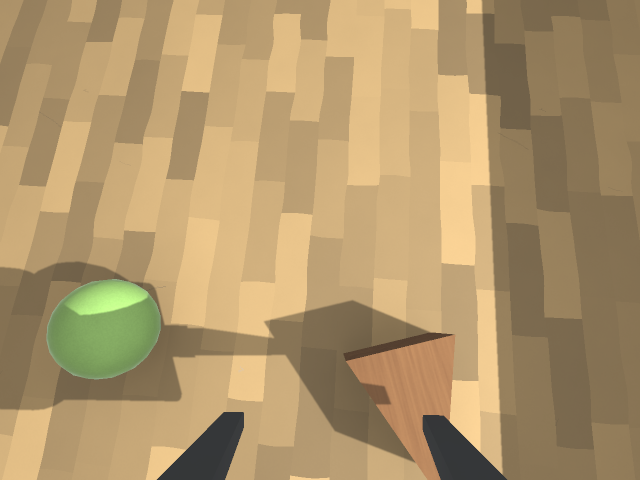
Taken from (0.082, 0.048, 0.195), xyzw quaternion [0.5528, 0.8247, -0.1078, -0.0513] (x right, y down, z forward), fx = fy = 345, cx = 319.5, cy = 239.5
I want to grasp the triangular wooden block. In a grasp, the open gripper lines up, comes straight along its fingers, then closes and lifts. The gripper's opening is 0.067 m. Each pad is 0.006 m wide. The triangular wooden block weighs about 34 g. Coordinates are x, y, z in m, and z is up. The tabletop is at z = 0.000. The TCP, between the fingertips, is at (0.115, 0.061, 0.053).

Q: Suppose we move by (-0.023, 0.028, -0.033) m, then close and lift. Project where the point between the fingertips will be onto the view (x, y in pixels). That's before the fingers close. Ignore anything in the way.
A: (406, 377)

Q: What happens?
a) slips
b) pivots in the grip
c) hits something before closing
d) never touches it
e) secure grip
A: e
